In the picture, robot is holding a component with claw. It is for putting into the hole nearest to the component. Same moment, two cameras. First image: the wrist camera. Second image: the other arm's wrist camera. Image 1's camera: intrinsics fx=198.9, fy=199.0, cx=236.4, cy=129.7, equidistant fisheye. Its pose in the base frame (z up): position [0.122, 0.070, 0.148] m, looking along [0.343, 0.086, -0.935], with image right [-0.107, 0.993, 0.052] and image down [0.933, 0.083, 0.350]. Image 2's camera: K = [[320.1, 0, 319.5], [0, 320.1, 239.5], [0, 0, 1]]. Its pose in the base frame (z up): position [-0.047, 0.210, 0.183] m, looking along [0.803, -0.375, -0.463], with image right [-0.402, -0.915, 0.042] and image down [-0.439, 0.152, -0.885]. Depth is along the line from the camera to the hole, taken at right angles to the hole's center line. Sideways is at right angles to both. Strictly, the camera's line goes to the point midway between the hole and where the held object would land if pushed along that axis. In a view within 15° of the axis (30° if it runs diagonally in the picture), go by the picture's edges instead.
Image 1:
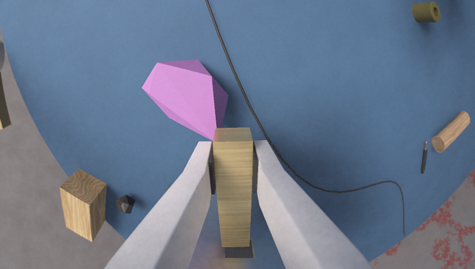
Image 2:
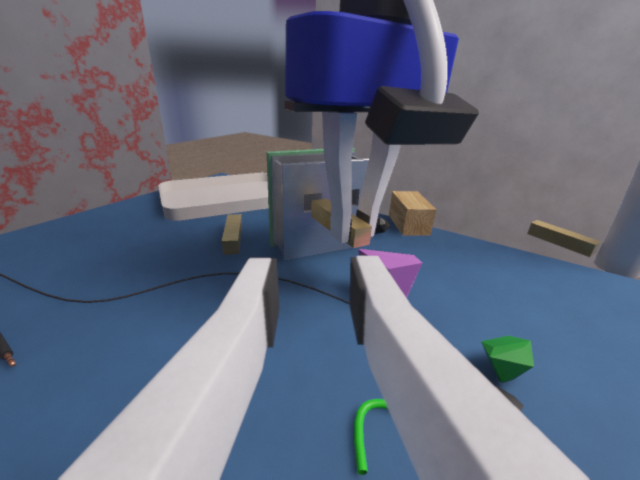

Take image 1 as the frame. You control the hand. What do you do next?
Swing the component's back end 7 deg right, pivoting on its leading end. Move the component 3.9 mm right and 2.1 mm to the near side. Then push it straight in.
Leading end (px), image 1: [235, 236]
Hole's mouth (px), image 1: [239, 246]
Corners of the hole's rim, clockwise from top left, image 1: [224, 235], [252, 236], [255, 258], [225, 257]
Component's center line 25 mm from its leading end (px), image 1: [234, 210]
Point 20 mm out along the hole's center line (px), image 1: [243, 227]
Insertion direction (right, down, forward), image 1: [-0.11, 0.93, 0.34]
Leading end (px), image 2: [318, 207]
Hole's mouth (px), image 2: [312, 202]
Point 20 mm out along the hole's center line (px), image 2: [320, 209]
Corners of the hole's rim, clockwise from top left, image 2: [304, 194], [322, 192], [321, 210], [303, 212]
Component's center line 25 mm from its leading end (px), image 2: [332, 216]
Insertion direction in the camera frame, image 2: [-0.40, -0.44, 0.80]
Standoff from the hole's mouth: 7.4 mm
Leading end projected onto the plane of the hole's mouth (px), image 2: [315, 205]
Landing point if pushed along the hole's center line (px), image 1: [234, 243]
